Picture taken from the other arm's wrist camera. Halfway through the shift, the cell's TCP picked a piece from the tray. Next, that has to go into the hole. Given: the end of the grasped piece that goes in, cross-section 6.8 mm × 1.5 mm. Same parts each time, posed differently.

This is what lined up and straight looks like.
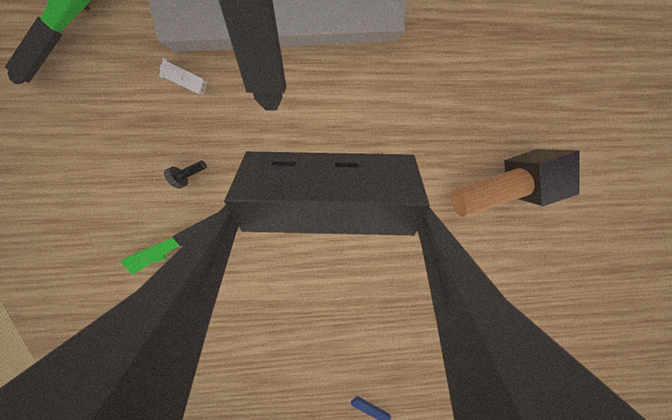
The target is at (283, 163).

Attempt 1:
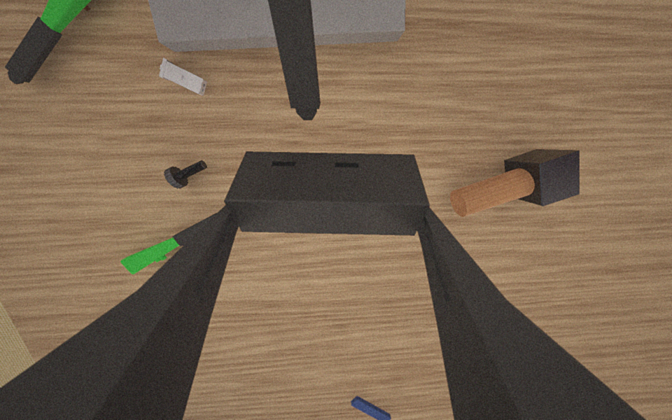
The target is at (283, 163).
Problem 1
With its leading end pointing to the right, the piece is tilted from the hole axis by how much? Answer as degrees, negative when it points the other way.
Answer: 3
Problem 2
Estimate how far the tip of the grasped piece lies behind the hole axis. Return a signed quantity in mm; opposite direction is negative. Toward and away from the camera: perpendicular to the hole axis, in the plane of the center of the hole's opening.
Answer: 12.9
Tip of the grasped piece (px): (307, 119)
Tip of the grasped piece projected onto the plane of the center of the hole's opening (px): (309, 137)
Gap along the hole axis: 6.9 mm

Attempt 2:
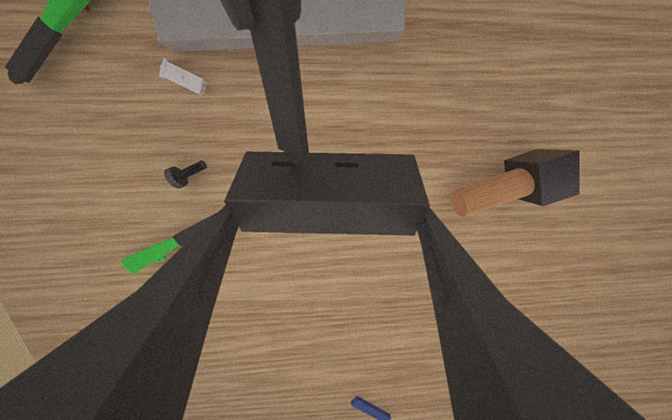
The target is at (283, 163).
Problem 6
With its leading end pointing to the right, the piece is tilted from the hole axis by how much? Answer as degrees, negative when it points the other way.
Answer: 0
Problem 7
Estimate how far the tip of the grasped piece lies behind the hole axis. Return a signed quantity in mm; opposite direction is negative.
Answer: -1.1
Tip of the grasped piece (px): (295, 163)
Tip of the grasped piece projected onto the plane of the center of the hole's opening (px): (295, 164)
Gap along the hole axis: 0.1 mm

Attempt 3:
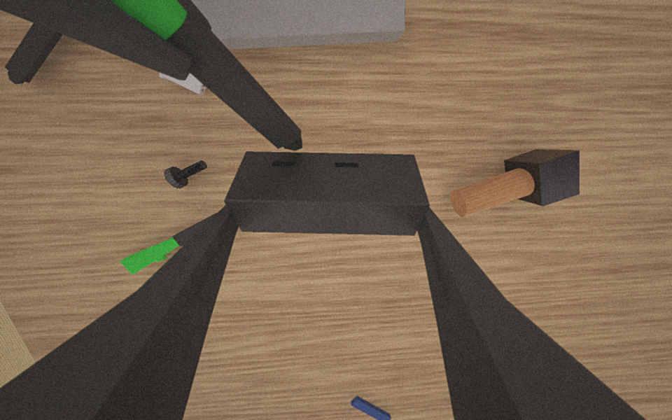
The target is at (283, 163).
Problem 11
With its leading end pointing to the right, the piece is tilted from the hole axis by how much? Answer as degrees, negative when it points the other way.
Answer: 30
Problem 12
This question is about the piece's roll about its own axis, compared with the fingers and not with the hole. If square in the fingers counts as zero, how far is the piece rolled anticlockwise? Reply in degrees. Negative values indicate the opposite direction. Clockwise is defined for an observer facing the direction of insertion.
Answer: 24
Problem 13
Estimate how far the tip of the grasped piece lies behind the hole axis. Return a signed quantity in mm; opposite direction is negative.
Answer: 5.6
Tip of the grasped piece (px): (298, 148)
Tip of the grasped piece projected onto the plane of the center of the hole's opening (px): (299, 151)
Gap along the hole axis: 0.9 mm

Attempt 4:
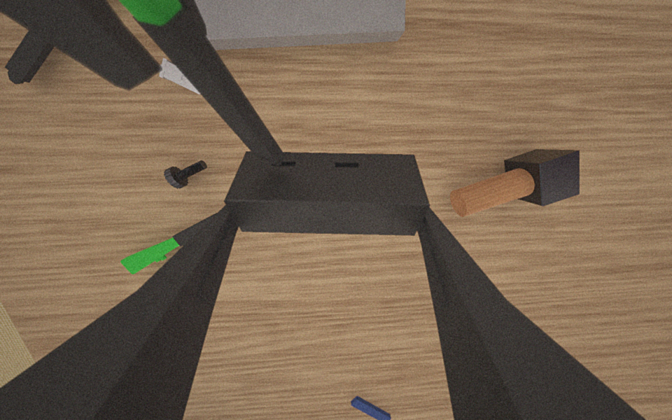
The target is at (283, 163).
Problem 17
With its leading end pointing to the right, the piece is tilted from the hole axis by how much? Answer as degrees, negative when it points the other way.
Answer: 15
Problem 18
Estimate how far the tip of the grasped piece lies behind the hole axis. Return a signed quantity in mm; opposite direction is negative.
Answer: -2.3
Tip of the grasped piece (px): (277, 165)
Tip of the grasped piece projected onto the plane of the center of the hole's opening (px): (278, 169)
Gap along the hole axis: 1.8 mm

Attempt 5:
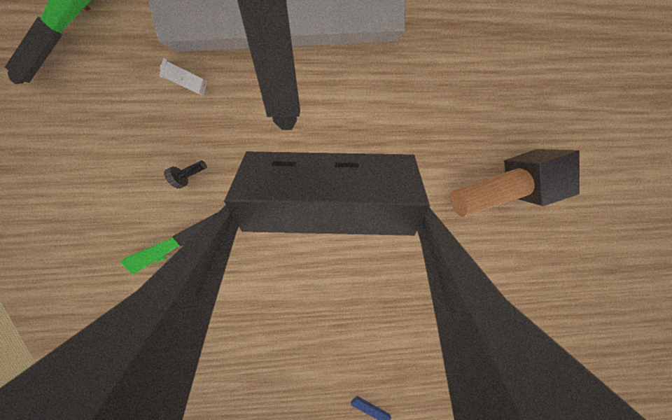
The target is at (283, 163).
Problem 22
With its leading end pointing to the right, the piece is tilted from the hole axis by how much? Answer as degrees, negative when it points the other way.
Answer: 0
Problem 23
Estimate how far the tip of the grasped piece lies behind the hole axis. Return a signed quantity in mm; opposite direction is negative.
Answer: 4.0
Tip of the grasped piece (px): (287, 129)
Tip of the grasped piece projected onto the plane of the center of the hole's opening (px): (291, 154)
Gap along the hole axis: 9.3 mm

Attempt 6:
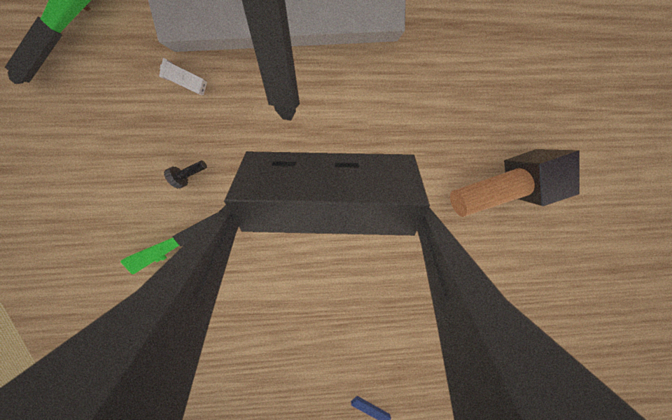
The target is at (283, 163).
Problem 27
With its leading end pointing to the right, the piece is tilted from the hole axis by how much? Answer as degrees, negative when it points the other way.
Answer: 1
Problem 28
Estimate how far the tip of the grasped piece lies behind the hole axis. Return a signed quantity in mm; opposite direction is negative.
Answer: 11.9
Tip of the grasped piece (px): (287, 119)
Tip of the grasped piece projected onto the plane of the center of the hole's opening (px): (291, 141)
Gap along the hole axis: 8.2 mm

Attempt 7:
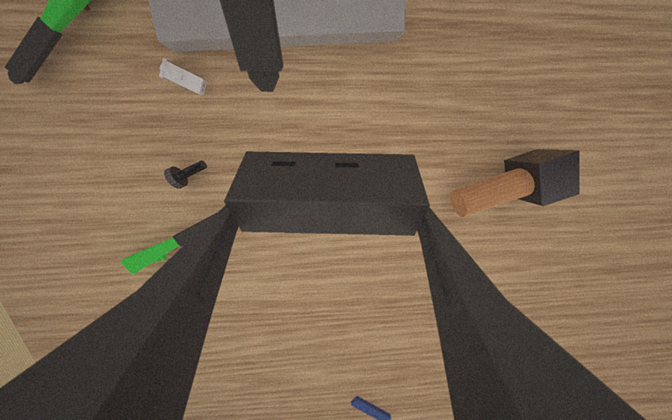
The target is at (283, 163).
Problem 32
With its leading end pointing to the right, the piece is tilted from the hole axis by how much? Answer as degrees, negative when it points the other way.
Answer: 0
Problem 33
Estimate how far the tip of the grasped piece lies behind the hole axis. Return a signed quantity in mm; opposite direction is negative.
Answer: 0.1
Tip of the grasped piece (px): (267, 91)
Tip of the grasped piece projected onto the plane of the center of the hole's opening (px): (283, 163)
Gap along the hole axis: 22.4 mm
